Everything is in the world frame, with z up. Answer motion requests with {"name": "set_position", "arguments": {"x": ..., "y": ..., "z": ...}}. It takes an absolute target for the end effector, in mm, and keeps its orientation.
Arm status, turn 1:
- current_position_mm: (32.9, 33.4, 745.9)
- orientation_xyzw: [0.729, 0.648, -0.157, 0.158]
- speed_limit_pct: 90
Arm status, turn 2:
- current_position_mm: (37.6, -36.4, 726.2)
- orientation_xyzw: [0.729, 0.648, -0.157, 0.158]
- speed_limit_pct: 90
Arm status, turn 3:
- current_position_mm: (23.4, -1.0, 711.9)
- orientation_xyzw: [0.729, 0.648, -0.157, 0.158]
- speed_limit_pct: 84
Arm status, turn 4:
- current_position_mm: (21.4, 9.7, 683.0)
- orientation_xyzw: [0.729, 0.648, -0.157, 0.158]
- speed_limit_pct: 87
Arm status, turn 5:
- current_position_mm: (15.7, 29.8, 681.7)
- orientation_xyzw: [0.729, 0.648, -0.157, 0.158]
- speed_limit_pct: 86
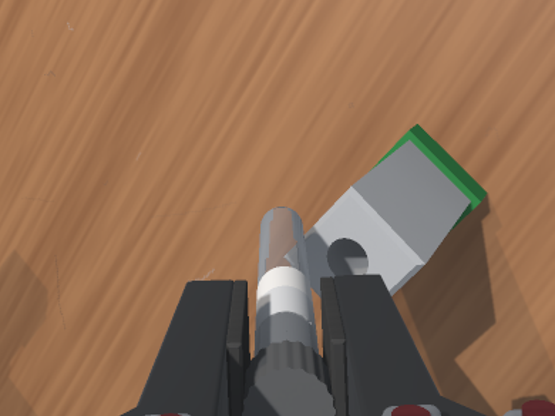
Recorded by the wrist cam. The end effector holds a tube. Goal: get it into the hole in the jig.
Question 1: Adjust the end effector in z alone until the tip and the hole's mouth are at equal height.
{"name": "set_position", "arguments": {"x": 15.7, "y": 29.8, "z": 672.7}}

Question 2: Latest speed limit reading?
86%
